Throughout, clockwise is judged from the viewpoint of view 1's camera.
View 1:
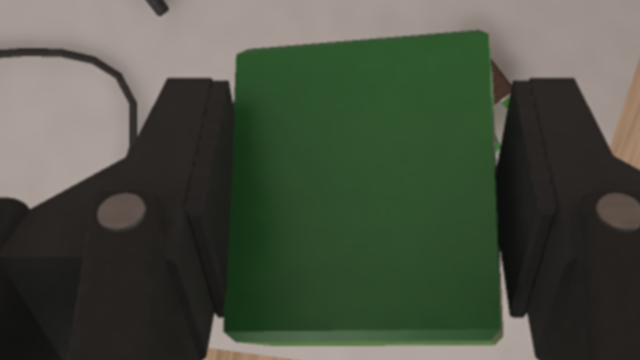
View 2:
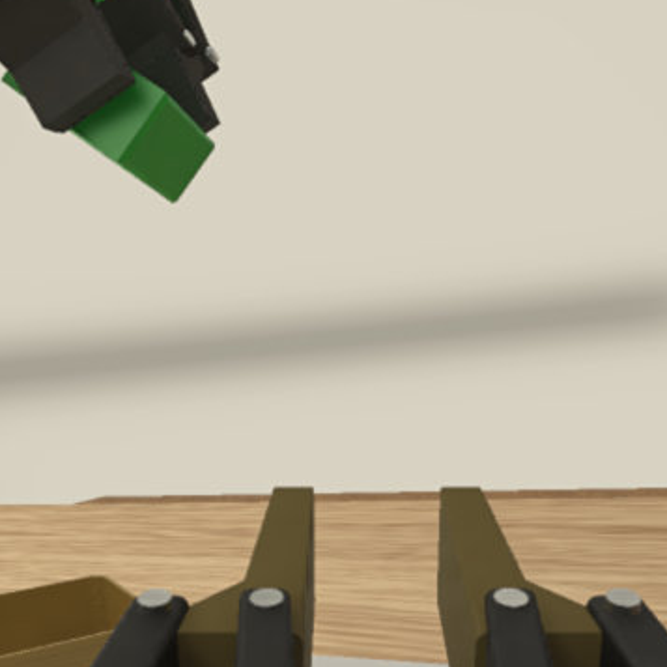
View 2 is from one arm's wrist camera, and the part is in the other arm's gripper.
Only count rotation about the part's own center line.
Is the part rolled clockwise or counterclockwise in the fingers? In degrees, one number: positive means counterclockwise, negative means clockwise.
11
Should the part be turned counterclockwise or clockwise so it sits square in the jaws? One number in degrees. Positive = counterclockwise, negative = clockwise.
-11
